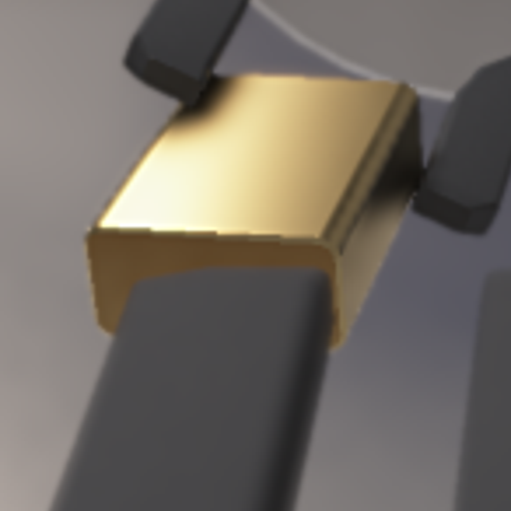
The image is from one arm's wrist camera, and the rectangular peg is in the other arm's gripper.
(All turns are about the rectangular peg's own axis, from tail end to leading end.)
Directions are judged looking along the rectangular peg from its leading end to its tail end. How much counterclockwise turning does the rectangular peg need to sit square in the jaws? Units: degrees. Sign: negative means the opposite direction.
-26
